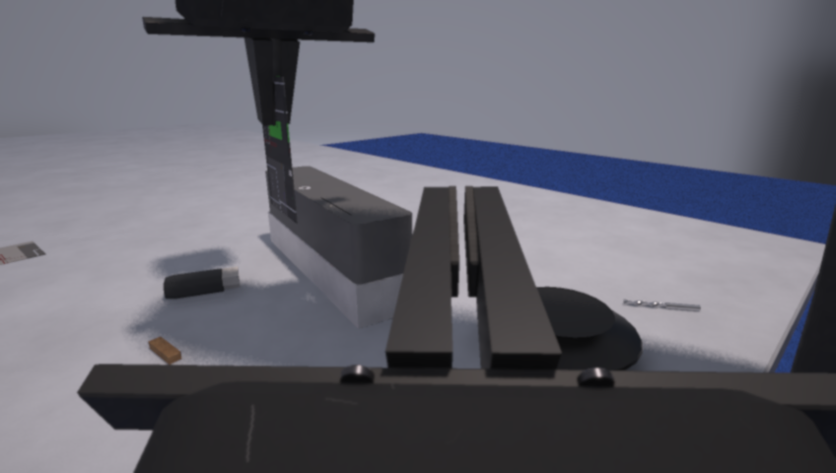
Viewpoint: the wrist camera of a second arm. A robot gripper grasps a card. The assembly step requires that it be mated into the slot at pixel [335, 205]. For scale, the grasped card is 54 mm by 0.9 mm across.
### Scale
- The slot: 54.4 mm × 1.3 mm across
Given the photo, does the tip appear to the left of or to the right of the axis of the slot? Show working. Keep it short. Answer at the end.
Tip at (283, 212), slot at (335, 205)
Gap along the axis ≈ 1.8 mm
Pushed straight in, it lands at (283, 215)
Its miss has a component of 52.2 px left
Scale that way ≈ 1.48 px/mm
Offset = 52.2 / 1.48 = 35.3 mm
So: left
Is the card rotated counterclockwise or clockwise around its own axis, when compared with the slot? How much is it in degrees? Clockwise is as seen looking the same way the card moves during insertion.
0°
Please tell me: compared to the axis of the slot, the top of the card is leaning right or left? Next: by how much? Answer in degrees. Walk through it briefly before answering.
Tip at (283, 212)
50 mm back along its center line: (275, 136)
If it were straight, that would be at (275, 136)
The difference has a component of 0.0 px left
At about 1.65 px/mm, that's 0.0 / 1.65 = 0.0 mm
Its top leans asin(0.0 / 50) = 0° that way
So: 0°
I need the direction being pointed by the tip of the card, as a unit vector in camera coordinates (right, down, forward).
[0.00, 0.94, 0.34]
